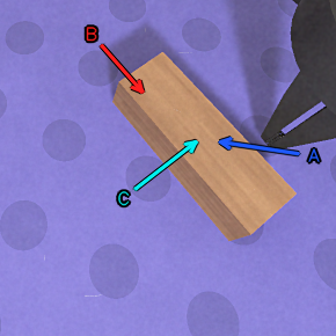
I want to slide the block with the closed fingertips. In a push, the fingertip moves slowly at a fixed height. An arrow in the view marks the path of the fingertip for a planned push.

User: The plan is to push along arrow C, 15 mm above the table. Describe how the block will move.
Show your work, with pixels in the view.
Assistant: The push goes from (135, 188) to (195, 142).
In the view, it goes mostly right.
The center of mass is at (194, 142).
The push's line passes through the center of mass.
Pushing right, through the center of mass, slides it with almost no turn.
Answer: It slides along with almost no turn.
